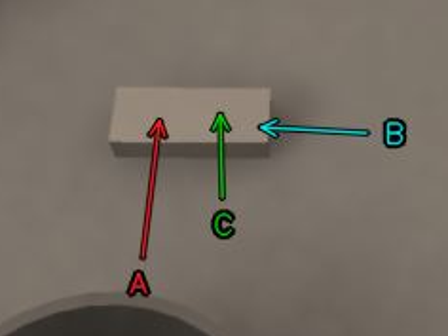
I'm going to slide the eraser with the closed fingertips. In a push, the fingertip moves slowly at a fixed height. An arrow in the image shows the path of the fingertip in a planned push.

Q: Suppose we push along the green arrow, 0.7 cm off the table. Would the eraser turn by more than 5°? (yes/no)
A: yes
